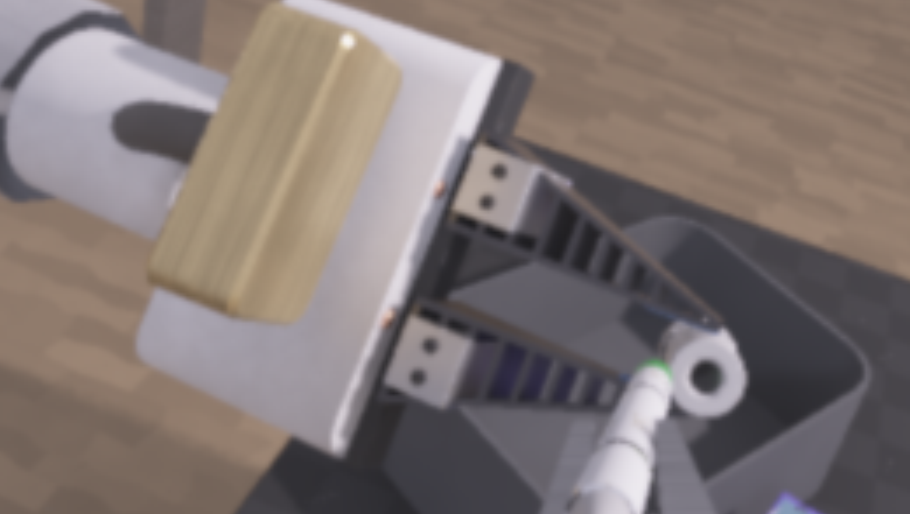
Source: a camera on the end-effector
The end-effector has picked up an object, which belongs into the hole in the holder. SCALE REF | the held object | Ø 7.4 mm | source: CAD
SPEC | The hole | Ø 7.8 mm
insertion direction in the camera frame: [0.02, 0.13, 0.99]
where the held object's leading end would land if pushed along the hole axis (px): (652, 363)
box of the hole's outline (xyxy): [688, 360, 723, 396]
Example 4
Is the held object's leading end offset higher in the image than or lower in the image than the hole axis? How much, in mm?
3.1 mm higher
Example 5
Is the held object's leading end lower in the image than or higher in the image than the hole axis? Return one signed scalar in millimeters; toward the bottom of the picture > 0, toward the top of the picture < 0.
-3.1
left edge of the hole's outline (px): (688, 377)
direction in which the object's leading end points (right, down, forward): [0.07, 0.12, 0.99]
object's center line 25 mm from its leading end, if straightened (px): (654, 394)
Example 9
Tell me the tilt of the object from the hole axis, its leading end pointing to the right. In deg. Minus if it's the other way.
3
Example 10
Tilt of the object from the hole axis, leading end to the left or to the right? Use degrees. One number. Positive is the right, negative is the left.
3
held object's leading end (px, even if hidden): (653, 378)
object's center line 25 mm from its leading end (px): (647, 395)
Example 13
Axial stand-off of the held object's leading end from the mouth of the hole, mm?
Hard to tell from nearly end-on: roughly 24 to 53 mm. A look from the side would help.
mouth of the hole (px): (706, 378)
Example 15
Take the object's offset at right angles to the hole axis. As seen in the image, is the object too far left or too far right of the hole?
Too far left
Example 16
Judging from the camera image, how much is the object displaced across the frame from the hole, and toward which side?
11.8 mm toward the left
